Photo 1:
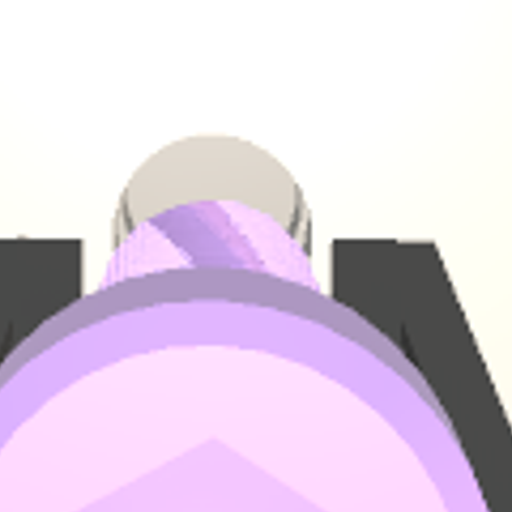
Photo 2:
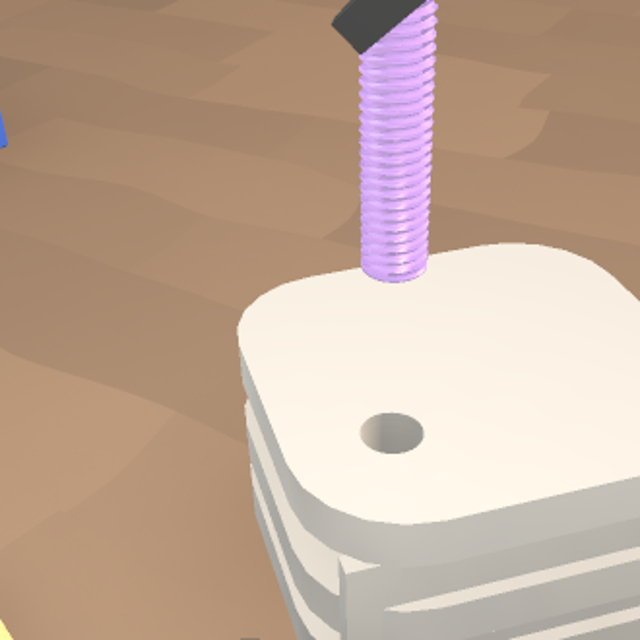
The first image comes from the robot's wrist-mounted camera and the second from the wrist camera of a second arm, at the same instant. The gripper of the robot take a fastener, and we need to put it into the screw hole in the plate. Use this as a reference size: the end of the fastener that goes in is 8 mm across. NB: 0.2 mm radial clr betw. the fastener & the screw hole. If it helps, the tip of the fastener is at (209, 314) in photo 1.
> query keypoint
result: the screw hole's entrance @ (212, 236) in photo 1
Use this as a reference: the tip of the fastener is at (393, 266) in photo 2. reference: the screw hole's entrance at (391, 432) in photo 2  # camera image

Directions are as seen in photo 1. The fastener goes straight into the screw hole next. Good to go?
Yes. It's lined up and straight, so slide it straight in.
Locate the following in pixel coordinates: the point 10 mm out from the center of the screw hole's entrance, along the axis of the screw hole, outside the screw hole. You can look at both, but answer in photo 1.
(212, 263)
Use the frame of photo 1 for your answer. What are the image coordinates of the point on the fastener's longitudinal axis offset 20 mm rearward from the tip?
(208, 406)
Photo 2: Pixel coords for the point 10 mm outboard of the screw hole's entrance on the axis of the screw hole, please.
(392, 372)
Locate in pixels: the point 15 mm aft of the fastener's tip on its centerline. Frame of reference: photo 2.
(395, 147)
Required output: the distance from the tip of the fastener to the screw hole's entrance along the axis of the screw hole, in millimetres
25.5 mm
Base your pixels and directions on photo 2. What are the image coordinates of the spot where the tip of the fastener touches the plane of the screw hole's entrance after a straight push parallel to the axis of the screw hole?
(391, 433)
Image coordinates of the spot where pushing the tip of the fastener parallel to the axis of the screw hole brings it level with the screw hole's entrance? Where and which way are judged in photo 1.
(209, 236)
